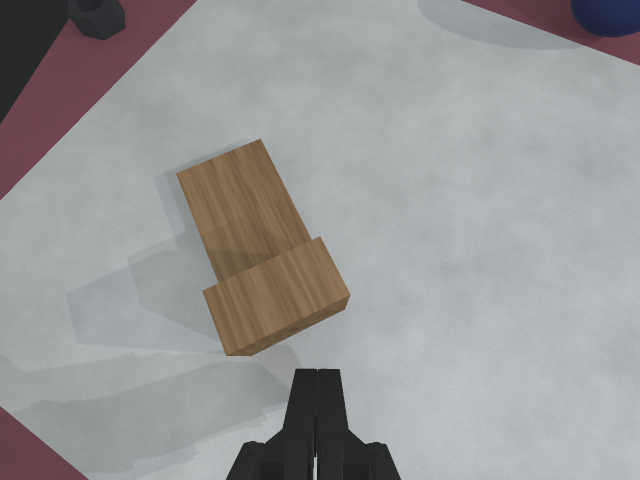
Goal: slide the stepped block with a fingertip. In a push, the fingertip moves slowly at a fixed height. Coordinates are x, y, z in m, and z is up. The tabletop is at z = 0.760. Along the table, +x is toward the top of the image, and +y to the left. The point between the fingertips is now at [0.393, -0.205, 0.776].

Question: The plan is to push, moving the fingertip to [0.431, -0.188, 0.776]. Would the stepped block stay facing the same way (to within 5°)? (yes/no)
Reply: yes
